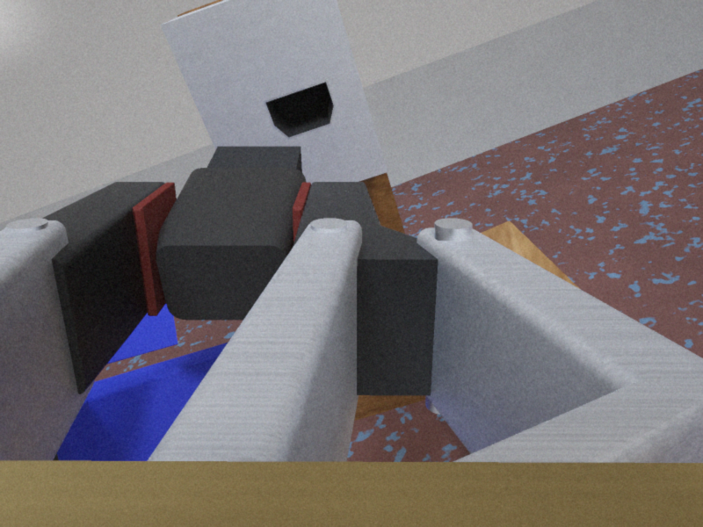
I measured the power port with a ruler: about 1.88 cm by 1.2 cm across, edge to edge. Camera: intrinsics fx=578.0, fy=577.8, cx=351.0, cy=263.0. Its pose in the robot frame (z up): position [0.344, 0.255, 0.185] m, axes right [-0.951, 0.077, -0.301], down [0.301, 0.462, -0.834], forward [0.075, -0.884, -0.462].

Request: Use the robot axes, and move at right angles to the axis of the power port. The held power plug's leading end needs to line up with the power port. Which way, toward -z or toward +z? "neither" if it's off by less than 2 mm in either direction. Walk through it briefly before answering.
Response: Move to the right ≈ 9.5 mm, along [-0.95, 0.00, -0.30]
Move toward the bottom of the picture ≈ -2.7 mm, along [0.30, 0.00, -0.95]
z: 9.5 × -0.3 + -2.7 × -0.95 = -0.3 mm
=> neither
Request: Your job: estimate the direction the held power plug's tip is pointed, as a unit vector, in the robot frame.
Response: [-0.11, -0.99, 0.08]
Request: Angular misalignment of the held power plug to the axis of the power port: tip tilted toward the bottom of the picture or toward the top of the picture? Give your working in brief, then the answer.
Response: Tip at (261, 170)
30 mm back along its center line: (239, 239)
If it were straight, that would be at (251, 222)
The difference has a component of 16.9 px toward the bottom of the picture
At about 4.97 px/mm, that's 16.9 / 4.97 = 3.4 mm
Its tail end leans asin(3.4 / 30) = 7° that way, so its tip points toward the top of the picture
=> up
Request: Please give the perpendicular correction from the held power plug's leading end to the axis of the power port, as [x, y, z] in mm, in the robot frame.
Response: [-9.9, 0.0, -0.3]
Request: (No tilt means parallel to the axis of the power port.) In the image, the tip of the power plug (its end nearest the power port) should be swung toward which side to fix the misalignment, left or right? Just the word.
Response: left
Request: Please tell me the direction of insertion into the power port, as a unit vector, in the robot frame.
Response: [0.00, -1.00, 0.00]
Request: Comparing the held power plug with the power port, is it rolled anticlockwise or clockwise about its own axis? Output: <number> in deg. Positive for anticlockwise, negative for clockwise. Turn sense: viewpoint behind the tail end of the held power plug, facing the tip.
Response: -17
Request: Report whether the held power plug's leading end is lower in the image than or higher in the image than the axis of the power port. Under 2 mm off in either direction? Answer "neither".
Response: lower
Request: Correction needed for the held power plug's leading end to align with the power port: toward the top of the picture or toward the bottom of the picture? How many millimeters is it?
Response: 2.7 mm up
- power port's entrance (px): (302, 111)
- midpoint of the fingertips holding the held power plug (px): (242, 230)
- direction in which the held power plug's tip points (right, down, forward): [0.01, -0.56, 0.83]
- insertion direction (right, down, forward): [-0.08, -0.46, 0.88]
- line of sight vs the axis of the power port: 13°
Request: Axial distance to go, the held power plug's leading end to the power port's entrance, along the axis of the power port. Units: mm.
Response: Hard to tell when looking along the axis: probably 31 to 50 mm. A look from the side would help.
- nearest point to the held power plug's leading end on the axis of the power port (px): (303, 157)
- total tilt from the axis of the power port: 8°
